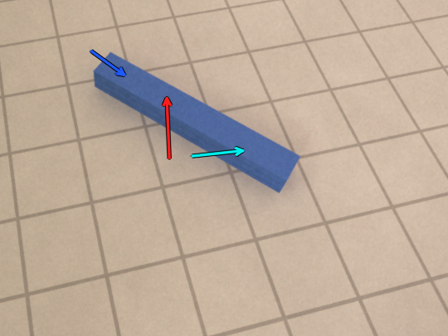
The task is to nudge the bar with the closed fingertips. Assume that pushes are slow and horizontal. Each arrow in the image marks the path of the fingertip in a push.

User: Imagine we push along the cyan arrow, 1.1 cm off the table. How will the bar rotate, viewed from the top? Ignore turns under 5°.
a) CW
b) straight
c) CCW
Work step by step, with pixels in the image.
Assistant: The push goes from (192, 156) to (242, 150).
In the image, it goes mostly right.
The center of mass is at (190, 119).
The push's line passes below the center of mass.
Pushing right, below the center of mass, turns it counterclockwise.
Answer: c
